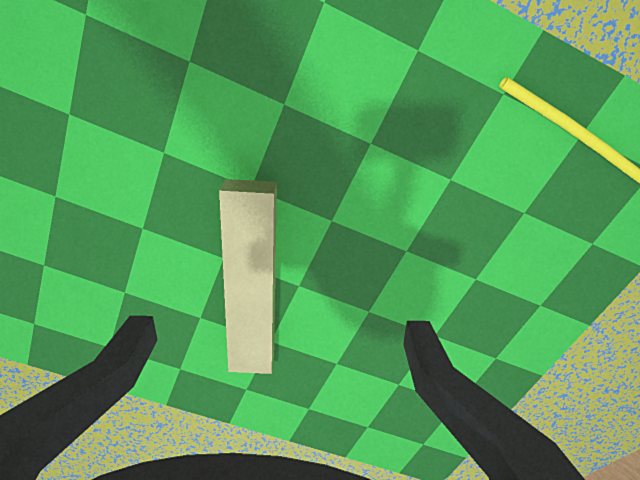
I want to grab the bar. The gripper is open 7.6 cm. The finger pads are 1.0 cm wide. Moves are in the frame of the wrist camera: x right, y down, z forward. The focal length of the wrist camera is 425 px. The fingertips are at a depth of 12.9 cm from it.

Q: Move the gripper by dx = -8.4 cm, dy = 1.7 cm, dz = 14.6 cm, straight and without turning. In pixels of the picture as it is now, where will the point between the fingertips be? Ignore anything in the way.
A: [171, 309]

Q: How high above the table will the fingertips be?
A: 3.9 cm

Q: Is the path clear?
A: Yes
